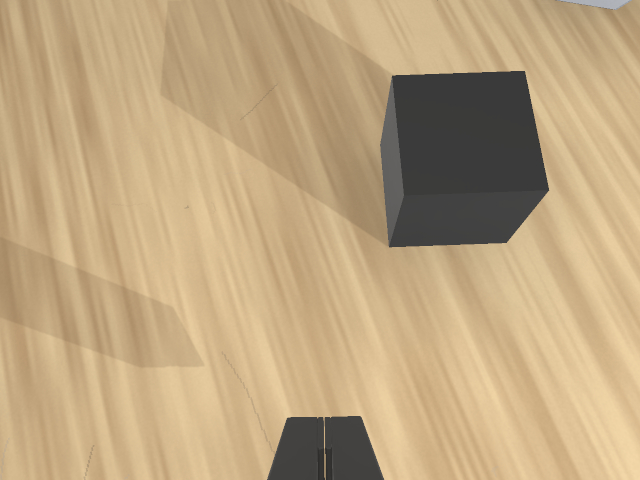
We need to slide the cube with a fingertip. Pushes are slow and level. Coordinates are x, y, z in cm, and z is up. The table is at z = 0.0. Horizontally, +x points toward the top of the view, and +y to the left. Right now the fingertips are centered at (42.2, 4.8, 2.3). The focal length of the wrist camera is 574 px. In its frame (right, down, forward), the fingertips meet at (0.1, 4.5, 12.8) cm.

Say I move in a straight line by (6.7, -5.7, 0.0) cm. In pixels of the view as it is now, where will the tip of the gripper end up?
(538, 174)

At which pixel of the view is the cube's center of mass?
(452, 164)

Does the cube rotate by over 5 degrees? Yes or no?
Yes
